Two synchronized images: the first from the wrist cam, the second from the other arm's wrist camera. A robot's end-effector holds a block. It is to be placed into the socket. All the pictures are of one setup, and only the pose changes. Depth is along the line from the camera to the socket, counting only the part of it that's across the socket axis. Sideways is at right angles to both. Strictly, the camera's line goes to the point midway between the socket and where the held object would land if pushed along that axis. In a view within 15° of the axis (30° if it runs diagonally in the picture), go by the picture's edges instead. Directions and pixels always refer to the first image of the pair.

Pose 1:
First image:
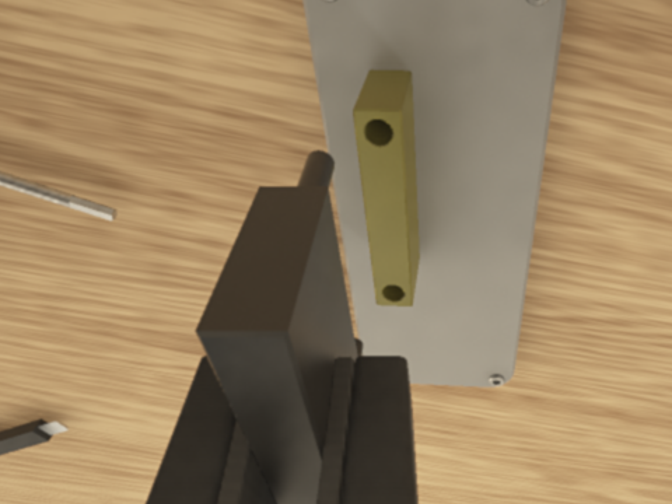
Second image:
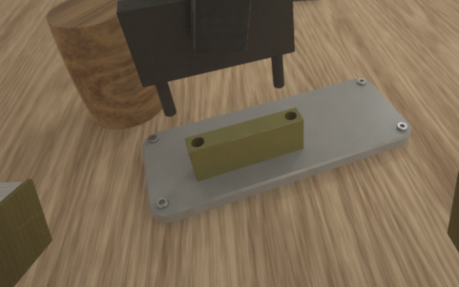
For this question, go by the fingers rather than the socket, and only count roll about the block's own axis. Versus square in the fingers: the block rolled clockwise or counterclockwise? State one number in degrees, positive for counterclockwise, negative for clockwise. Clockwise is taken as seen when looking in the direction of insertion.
0
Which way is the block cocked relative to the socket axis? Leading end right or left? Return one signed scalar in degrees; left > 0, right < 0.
+3
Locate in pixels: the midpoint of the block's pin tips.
[339, 264]
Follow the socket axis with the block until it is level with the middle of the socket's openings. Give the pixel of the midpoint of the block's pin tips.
[360, 197]
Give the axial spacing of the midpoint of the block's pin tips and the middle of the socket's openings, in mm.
21.2

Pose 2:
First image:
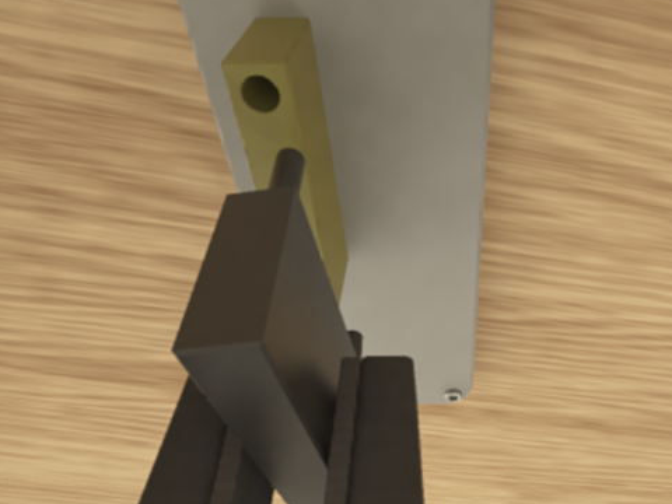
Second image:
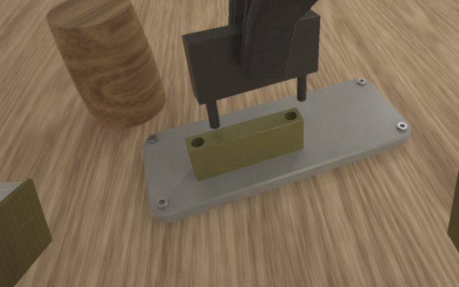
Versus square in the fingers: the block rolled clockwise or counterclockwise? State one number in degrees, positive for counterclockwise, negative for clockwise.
+6
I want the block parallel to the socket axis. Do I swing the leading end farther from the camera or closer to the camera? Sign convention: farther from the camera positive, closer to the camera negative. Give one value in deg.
+1
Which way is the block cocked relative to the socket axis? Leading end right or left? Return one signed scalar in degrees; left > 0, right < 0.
+4
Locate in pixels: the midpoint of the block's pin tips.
[326, 260]
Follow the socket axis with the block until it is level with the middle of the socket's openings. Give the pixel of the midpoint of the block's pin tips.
[328, 254]
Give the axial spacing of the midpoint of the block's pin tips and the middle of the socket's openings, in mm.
1.5
